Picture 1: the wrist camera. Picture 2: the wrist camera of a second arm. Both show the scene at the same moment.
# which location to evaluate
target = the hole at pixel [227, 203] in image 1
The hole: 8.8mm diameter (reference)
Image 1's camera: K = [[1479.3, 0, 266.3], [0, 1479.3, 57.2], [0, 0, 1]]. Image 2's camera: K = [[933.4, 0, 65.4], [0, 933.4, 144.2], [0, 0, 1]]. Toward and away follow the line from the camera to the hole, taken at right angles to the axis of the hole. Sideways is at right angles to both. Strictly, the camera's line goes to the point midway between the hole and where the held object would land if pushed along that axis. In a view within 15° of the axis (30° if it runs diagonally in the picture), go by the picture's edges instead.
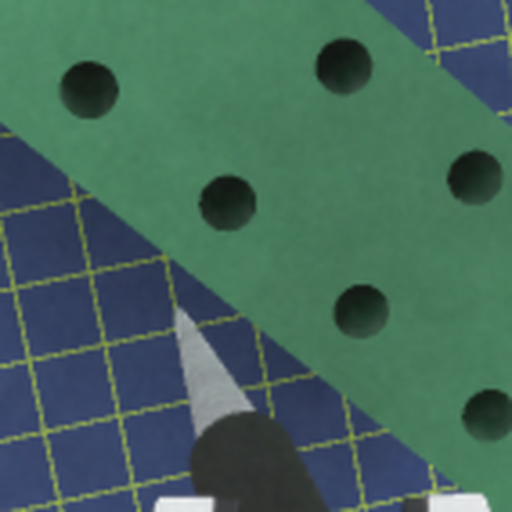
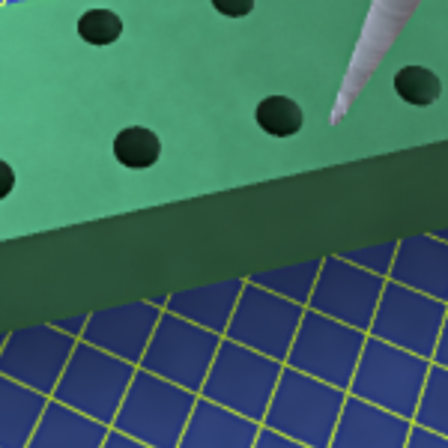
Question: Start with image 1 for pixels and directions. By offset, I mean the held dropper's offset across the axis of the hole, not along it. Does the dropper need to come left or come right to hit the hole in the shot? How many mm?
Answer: Right, 8.7 mm
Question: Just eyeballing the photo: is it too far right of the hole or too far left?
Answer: It's too far left.
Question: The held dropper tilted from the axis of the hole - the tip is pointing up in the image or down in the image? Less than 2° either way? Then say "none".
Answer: none
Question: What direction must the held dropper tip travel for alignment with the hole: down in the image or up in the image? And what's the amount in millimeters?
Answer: up, 10.2 mm
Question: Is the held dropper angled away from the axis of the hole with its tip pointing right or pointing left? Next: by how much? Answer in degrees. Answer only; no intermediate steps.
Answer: left, 4°
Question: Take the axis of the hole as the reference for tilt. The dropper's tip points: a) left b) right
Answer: a
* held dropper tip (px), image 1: (178, 313)
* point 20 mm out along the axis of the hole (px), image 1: (240, 236)
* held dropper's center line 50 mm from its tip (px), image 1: (239, 455)
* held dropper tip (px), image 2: (334, 120)
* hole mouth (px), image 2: (279, 115)
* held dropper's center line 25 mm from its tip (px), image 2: (385, 21)
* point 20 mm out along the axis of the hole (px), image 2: (302, 57)
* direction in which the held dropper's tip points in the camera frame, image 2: [-0.03, 0.51, 0.86]
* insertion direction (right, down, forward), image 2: [0.01, 0.46, 0.89]
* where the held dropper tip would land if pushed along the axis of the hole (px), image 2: (304, 179)
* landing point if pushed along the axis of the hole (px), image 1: (171, 270)
